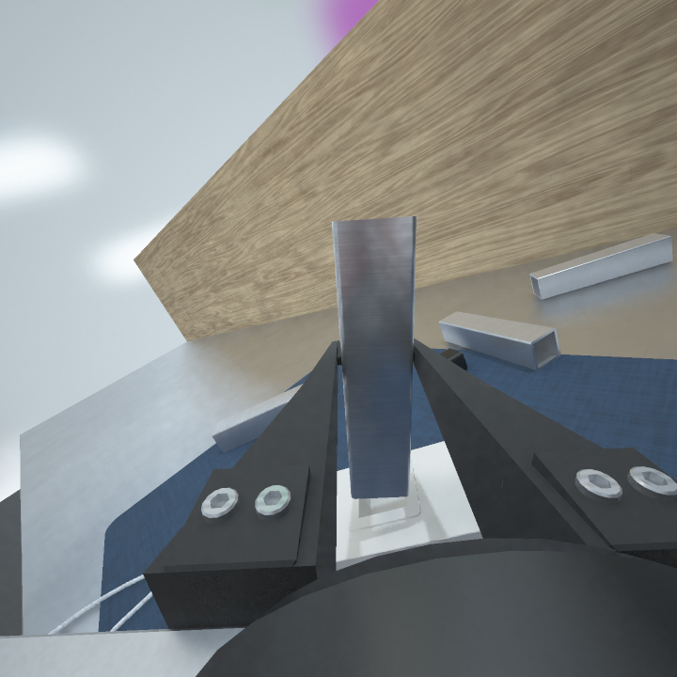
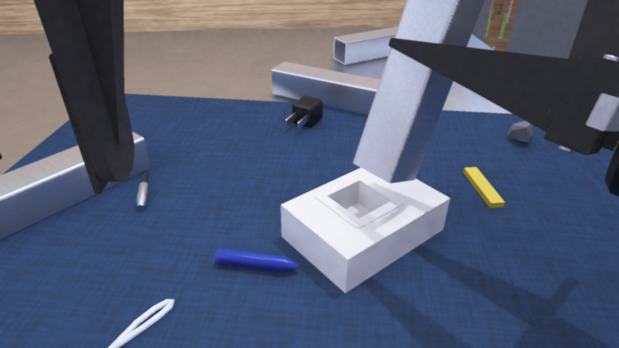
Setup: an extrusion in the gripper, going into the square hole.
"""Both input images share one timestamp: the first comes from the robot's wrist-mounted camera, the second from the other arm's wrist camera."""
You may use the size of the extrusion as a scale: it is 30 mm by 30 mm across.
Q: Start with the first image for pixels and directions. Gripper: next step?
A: Tilt the extrusion's tail end 19° left and 6° farther from the camera, pivoting on its lower end. Turn it 4° clockwise, as seen from its tail end. Shift the extrusion 2.1 mm left and 14.0 mm farther from the camera. Then guide it straight in.
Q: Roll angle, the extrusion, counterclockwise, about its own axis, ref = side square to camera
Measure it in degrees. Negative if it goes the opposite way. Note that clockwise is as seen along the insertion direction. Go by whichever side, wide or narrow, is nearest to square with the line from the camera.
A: 5
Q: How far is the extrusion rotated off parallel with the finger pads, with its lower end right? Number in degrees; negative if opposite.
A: 0
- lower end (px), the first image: [377, 474]
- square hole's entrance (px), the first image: [381, 490]
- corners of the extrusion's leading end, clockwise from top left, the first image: [350, 456], [400, 453], [410, 496], [351, 499]
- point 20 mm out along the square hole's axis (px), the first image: [369, 466]
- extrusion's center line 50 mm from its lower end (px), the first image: [375, 396]
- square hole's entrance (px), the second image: [359, 198]
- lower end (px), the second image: [384, 171]
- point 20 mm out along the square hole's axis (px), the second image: [361, 172]
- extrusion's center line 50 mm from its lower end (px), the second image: [412, 93]
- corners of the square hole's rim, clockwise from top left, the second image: [326, 195], [359, 180], [392, 200], [358, 218]
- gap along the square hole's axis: 25.0 mm
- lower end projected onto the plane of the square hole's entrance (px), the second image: [380, 203]
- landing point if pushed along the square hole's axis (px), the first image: [393, 505]
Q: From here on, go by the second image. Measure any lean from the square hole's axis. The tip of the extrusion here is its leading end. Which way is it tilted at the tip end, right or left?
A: left
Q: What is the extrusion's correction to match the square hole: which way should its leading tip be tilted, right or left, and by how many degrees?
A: Right, 13 degrees
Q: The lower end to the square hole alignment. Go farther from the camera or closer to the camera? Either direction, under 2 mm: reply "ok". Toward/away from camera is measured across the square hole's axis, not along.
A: farther
